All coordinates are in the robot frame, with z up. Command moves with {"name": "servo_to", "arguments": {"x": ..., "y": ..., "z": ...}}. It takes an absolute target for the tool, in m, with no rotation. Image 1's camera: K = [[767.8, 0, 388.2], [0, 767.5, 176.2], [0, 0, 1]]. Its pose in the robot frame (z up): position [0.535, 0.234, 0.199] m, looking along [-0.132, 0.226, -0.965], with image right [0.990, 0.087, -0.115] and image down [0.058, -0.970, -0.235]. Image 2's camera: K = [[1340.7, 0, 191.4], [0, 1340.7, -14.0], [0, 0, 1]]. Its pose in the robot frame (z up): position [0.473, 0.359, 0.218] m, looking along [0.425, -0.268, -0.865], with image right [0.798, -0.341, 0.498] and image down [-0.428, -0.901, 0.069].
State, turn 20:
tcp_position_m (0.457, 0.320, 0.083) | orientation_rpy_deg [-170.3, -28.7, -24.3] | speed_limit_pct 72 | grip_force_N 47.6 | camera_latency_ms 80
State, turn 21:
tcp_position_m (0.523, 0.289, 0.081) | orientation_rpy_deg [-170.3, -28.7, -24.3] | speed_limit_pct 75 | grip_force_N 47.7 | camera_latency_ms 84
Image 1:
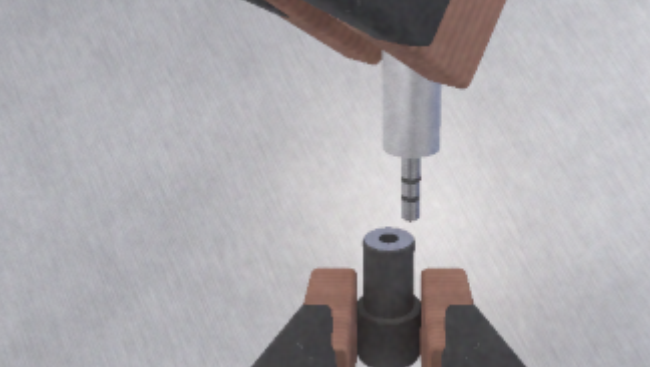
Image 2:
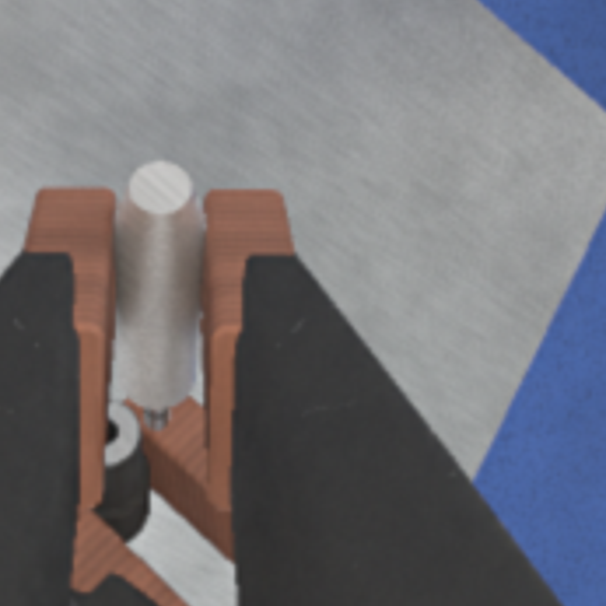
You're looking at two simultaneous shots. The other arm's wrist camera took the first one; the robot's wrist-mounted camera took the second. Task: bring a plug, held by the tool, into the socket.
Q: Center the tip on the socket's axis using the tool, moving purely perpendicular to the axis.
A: {"name": "servo_to", "arguments": {"x": 0.518, "y": 0.292, "z": 0.077}}

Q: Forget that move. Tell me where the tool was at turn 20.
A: (0.457, 0.320, 0.083)
